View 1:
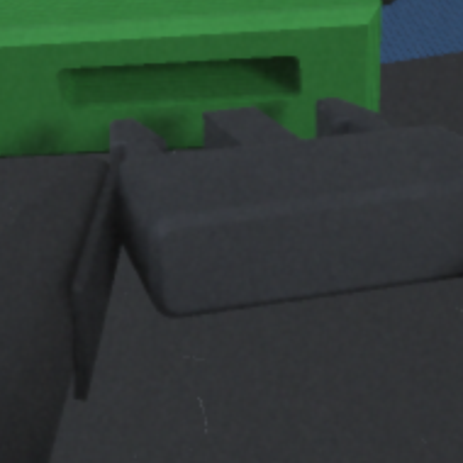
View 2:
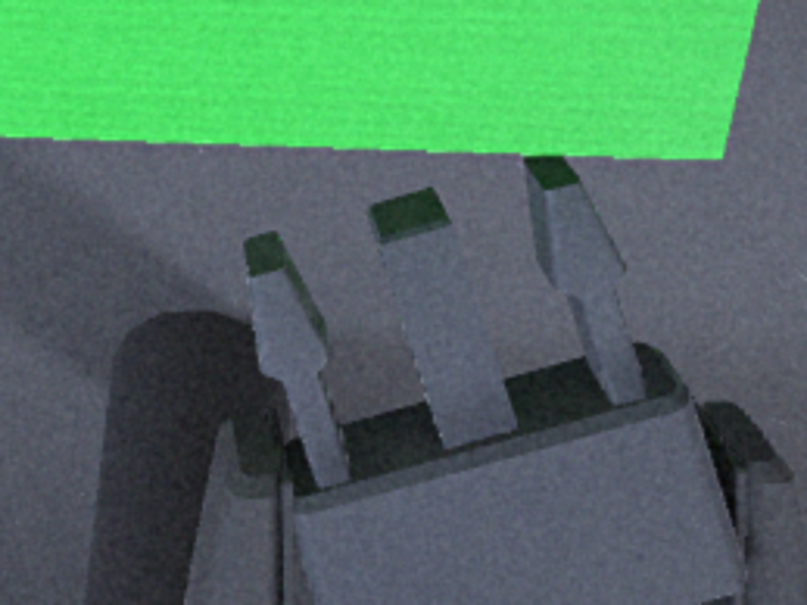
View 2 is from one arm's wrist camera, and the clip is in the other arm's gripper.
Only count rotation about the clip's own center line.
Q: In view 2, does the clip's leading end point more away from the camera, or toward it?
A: Toward
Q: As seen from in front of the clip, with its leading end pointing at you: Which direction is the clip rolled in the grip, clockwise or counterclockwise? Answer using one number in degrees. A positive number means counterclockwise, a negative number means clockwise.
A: -3
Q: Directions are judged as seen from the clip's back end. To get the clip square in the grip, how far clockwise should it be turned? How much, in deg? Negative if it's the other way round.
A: 3
